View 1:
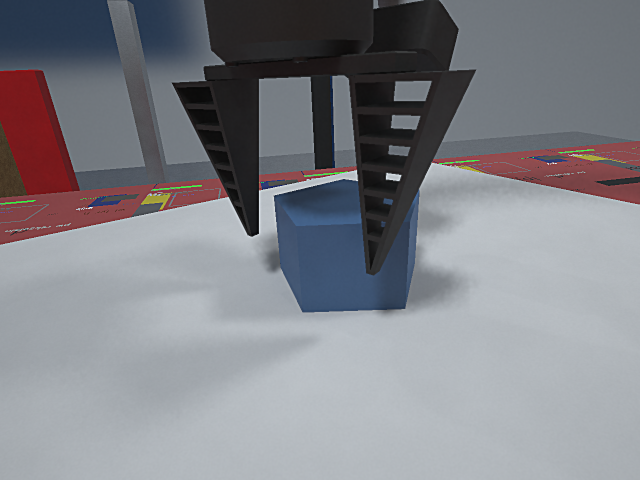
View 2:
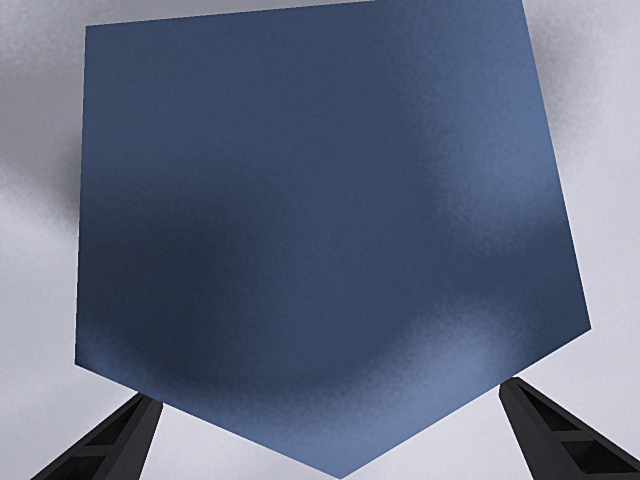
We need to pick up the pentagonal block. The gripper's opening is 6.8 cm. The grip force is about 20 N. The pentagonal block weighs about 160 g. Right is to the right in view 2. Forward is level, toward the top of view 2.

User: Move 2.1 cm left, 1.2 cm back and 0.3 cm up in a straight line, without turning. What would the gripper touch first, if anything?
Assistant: Nothing
